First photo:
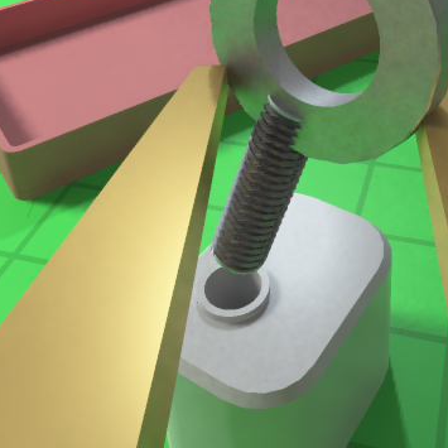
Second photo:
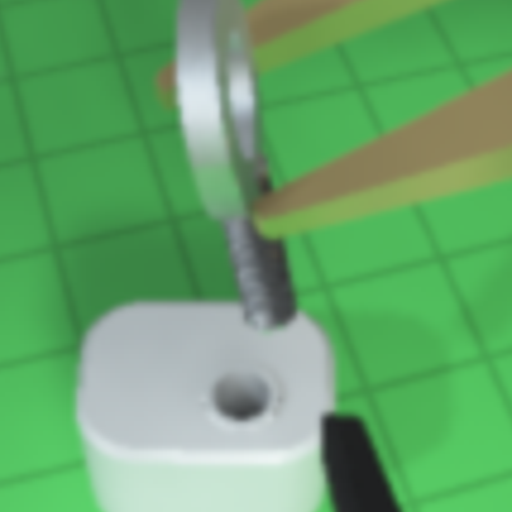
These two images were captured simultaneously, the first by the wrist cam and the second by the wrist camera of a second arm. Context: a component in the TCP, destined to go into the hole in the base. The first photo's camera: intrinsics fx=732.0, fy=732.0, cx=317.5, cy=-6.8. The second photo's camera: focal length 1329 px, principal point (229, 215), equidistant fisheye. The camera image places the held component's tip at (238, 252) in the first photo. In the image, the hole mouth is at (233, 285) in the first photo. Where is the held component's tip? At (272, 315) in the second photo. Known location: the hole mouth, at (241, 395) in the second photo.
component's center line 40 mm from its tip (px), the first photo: (311, 64)
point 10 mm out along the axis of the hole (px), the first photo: (229, 247)
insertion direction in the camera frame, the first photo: [0.02, 0.89, 0.45]
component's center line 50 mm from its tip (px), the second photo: (219, 77)
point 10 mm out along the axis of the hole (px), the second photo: (241, 367)
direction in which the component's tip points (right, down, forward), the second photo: [0.19, 0.80, 0.57]
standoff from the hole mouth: 17.3 mm
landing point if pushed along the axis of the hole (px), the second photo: (270, 364)
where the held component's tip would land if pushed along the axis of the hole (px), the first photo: (244, 321)
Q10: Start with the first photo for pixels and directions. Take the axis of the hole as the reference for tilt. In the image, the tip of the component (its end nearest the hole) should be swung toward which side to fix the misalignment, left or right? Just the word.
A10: right
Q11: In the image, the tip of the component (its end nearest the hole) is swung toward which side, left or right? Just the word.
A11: left
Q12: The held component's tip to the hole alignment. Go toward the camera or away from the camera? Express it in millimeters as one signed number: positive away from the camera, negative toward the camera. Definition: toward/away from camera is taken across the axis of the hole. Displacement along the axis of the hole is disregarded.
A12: 8.5
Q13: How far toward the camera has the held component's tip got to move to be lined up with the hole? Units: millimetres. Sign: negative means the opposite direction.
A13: -8.5
